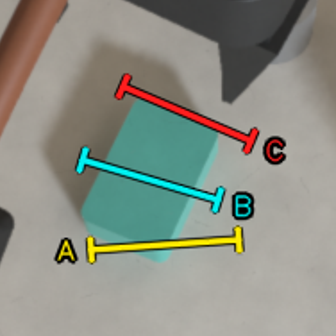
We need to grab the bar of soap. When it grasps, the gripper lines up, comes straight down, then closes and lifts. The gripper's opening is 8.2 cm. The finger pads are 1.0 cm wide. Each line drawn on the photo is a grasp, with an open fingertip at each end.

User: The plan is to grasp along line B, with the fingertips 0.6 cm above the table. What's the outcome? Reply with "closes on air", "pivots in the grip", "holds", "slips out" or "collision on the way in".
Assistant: holds
